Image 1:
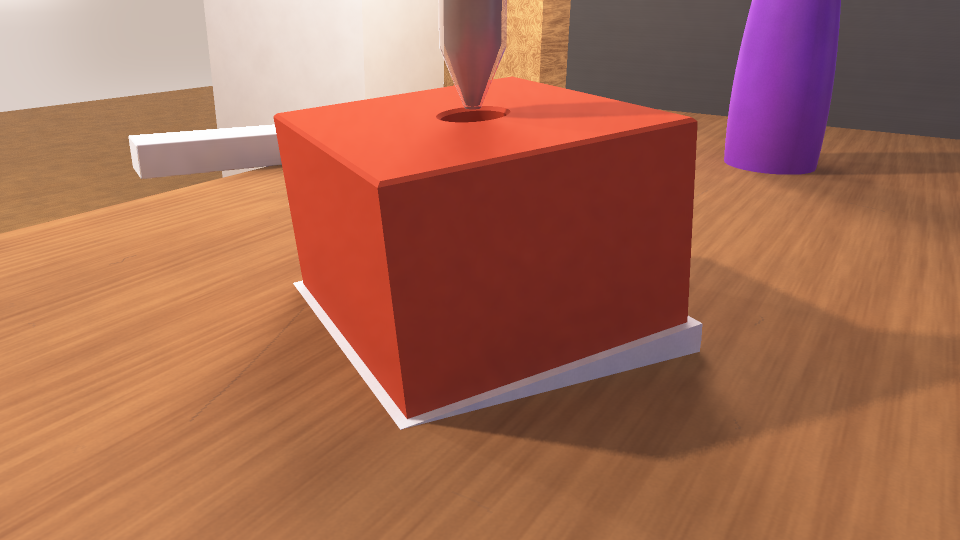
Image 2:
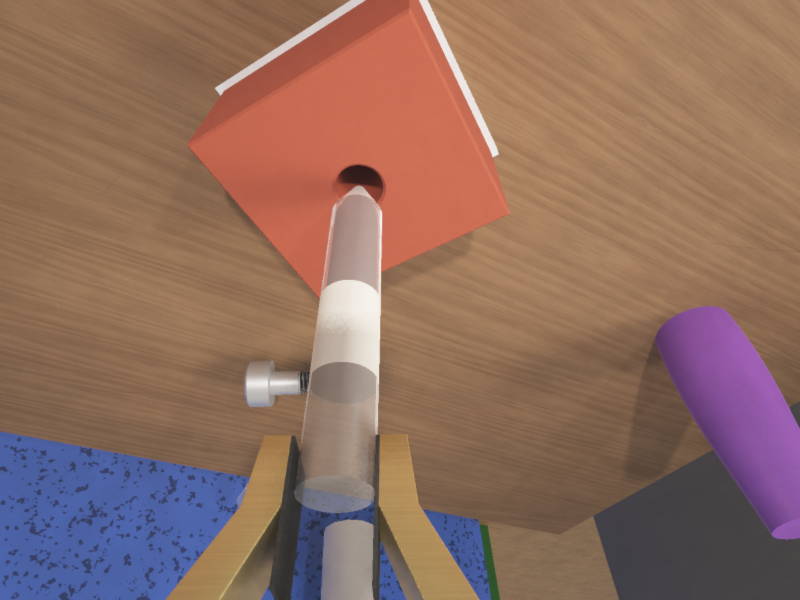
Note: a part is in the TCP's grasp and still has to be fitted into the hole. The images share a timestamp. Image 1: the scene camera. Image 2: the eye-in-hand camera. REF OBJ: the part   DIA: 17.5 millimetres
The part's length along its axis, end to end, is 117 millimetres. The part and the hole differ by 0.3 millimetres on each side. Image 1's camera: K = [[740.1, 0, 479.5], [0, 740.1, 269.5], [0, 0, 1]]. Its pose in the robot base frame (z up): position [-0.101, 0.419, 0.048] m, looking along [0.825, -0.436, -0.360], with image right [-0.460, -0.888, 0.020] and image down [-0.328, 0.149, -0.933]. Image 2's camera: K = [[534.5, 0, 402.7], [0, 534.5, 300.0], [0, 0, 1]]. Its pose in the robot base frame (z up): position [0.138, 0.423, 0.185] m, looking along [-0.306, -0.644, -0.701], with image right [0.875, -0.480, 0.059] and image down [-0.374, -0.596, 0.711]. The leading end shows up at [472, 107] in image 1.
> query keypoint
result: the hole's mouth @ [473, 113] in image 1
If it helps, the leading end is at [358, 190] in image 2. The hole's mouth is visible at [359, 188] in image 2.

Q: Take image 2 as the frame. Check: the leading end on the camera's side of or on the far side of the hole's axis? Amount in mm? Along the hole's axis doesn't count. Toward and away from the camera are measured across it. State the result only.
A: 0 mm

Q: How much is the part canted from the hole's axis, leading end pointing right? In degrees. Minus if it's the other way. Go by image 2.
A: -1

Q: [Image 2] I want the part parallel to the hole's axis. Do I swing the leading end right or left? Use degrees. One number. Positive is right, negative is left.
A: 1

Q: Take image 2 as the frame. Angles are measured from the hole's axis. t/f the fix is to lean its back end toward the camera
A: true
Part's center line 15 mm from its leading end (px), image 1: [472, 50]
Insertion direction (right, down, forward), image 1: [0.07, 0.91, 0.40]
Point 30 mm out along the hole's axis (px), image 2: [354, 233]
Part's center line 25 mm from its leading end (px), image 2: [355, 231]
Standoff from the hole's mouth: 2 mm
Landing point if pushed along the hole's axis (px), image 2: [359, 188]
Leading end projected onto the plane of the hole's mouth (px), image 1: [473, 113]
